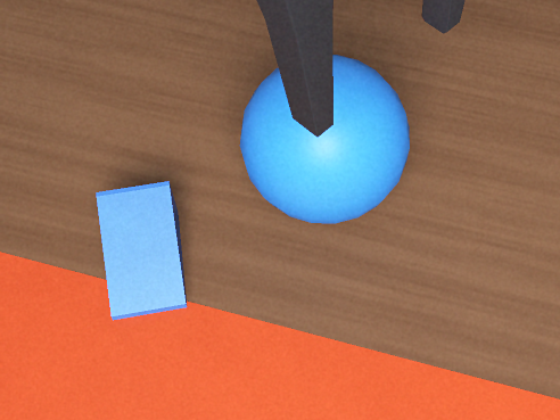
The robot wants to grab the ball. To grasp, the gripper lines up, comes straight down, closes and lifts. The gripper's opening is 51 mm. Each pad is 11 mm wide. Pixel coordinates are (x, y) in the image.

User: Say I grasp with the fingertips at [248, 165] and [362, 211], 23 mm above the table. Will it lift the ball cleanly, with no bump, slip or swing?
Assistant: No
